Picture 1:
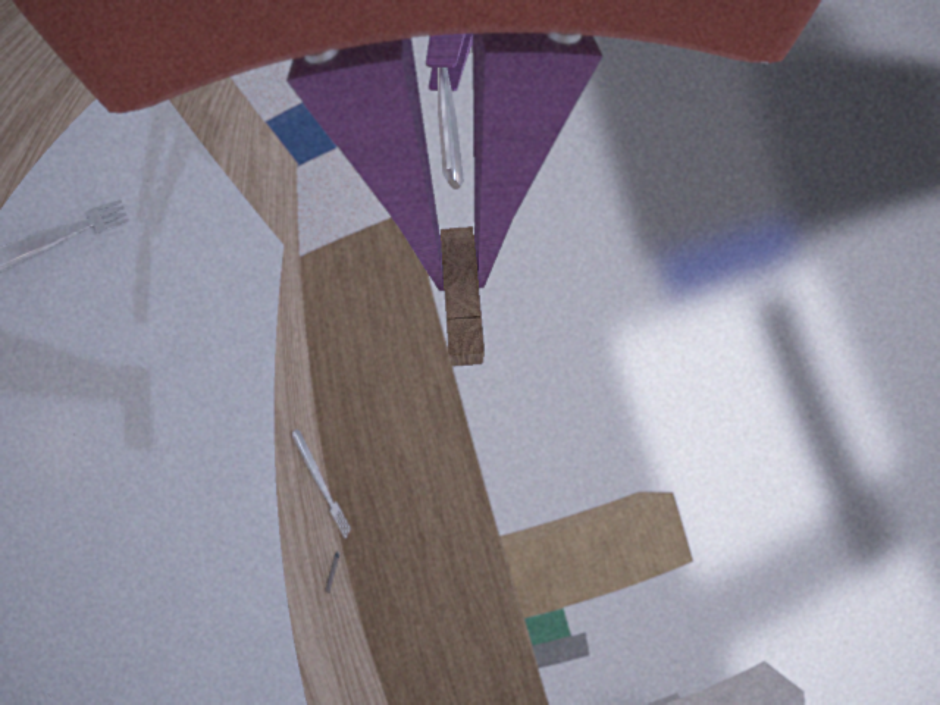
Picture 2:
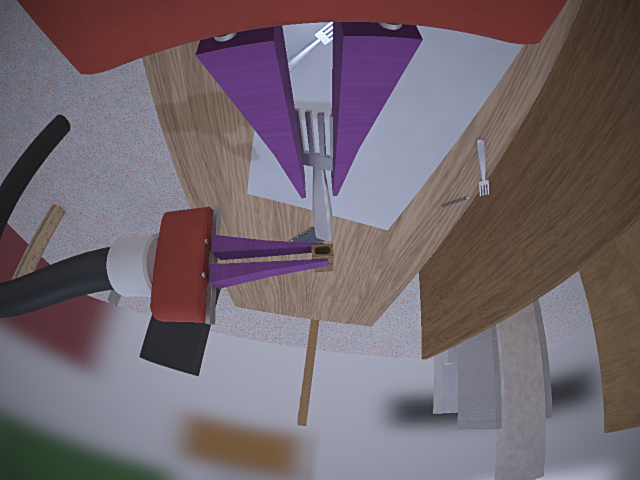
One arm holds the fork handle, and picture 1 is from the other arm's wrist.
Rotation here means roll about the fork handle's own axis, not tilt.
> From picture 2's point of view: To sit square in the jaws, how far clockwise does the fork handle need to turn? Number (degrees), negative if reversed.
-21
